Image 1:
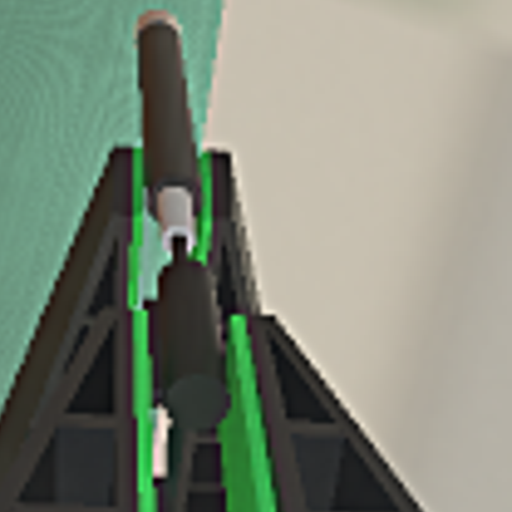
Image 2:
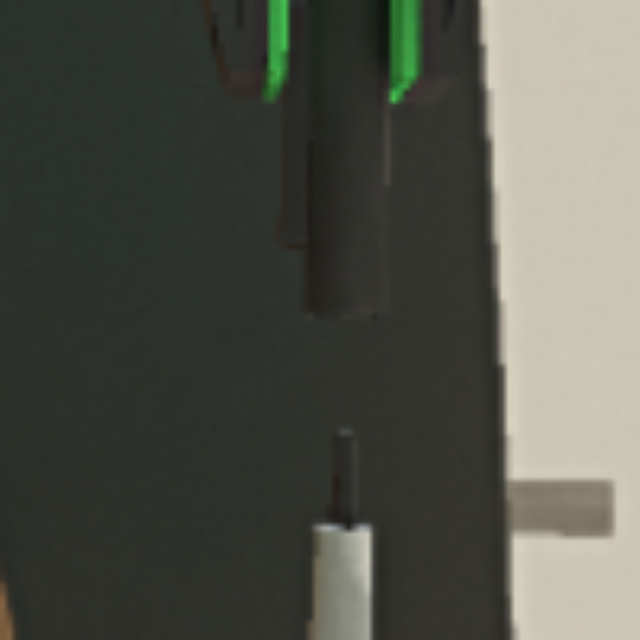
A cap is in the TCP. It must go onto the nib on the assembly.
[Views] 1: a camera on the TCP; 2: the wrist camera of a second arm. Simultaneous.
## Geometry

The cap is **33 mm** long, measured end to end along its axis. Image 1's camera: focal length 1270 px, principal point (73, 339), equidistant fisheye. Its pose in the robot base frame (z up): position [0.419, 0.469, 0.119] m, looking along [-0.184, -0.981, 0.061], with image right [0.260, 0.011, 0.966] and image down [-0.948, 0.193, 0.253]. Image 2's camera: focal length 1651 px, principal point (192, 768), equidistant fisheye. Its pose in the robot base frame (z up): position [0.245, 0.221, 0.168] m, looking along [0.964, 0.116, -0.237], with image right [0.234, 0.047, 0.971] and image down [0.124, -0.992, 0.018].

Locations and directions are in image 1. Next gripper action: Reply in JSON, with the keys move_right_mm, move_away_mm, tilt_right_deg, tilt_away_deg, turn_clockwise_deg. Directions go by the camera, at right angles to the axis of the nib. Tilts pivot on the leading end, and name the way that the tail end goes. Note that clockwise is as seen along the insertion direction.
{"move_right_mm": -0.5, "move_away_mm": 4.1, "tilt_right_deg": 0, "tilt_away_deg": 3, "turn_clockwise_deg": 0}
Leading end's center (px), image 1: (185, 282)
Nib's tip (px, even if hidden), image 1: (180, 269)
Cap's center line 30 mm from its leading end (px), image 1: (195, 390)
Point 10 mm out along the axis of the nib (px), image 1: (183, 302)
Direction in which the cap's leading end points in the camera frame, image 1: [0.03, -0.49, 0.87]
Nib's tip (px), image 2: (347, 430)
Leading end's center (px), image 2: (345, 315)
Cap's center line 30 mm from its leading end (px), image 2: (347, 25)
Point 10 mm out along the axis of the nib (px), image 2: (349, 328)
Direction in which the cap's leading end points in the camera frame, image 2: [-0.01, 0.98, 0.20]
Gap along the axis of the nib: 11 mm
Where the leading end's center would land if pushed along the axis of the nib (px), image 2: (342, 428)
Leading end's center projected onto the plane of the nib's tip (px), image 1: (181, 245)
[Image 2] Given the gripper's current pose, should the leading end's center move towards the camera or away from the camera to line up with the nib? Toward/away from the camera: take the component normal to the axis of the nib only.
Towards
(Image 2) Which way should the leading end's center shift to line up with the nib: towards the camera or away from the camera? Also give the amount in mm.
Towards, 4 mm
